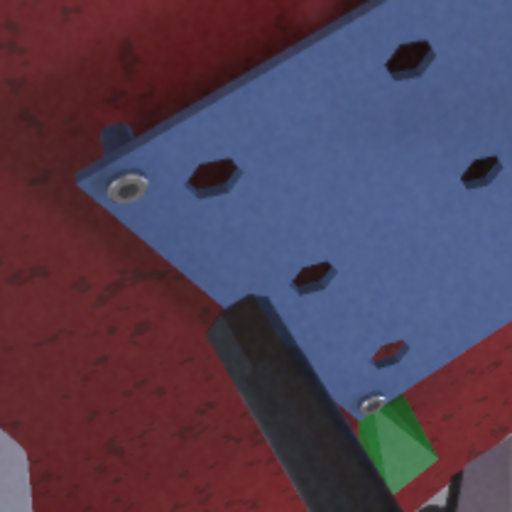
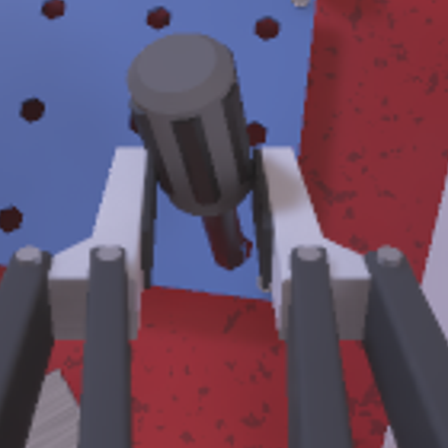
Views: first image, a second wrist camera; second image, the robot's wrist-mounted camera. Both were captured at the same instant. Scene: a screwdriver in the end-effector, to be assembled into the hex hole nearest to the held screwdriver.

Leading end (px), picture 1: [235, 312]
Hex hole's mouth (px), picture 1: [214, 178]
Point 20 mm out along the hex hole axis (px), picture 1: [241, 268]
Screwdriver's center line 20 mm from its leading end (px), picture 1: [307, 430]
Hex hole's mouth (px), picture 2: [238, 248]
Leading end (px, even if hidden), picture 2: [231, 257]
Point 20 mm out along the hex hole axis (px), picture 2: [236, 236]
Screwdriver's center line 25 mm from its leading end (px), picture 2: [218, 211]
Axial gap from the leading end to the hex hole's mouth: 33.4 mm
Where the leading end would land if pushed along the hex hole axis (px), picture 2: [234, 274]
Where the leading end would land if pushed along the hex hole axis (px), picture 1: [189, 152]
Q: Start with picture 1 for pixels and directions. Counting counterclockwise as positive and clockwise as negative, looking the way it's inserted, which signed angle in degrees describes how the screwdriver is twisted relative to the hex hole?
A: 7.5°
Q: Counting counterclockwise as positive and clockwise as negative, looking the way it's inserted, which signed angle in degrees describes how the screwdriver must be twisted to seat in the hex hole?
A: -7.5°
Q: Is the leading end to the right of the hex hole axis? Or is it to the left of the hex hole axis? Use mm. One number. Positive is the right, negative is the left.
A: -2.6
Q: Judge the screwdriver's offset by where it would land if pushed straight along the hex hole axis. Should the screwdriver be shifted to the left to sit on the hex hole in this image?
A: No
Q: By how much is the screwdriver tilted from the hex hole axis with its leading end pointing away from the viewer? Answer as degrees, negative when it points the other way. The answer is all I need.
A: -14.6
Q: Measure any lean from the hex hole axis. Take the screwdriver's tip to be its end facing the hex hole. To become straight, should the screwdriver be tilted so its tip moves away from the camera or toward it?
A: It should be tilted so its tip moves away from the camera.
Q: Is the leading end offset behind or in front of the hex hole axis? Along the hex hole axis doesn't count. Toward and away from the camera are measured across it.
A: In front
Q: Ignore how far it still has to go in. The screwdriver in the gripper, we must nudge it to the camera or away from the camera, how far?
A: Away from the camera, 8.4 mm.
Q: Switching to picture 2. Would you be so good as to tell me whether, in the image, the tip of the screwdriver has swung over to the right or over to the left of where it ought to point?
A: It has swung 5.4° over to the right.
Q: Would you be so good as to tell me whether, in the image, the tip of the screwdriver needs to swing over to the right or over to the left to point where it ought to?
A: It needs to swing 5.4° over to the left.
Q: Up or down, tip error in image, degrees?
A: Down 18.8°
